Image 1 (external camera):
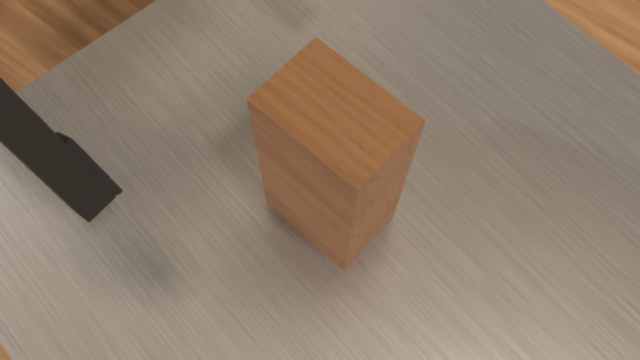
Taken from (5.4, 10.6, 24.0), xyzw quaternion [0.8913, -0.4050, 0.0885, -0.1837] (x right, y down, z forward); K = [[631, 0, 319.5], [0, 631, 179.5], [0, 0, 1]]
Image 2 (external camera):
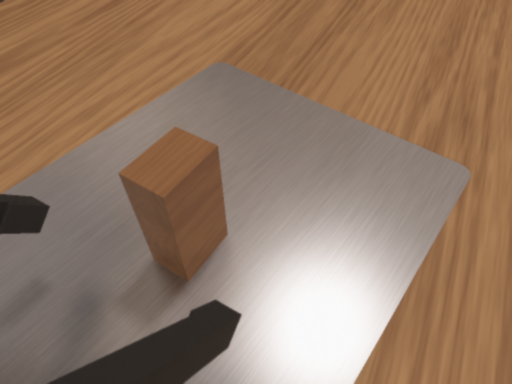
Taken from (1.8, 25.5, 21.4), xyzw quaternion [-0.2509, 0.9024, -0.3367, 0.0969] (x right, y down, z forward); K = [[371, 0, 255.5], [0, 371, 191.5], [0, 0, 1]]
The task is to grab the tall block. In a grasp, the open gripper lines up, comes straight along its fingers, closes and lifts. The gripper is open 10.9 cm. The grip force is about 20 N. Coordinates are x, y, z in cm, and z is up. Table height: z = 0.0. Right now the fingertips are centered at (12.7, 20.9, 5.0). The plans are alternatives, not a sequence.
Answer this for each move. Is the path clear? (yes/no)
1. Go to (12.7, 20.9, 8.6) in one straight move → yes
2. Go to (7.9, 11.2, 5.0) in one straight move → no
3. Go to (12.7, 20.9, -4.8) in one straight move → no
